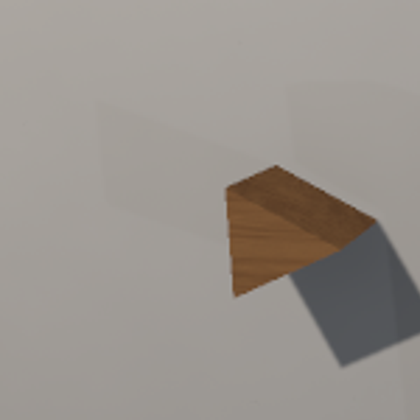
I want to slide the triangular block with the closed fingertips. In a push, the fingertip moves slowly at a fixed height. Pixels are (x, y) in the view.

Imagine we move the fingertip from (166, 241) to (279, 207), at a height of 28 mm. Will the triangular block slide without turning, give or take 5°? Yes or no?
No
